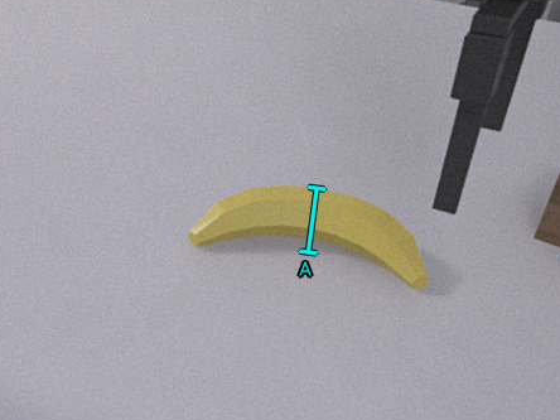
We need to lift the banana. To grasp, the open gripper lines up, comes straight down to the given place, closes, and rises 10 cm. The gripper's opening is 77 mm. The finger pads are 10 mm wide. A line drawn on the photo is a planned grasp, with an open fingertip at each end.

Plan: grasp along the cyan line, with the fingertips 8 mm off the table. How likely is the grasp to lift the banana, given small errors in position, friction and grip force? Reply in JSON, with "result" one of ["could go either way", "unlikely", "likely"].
{"result": "likely"}
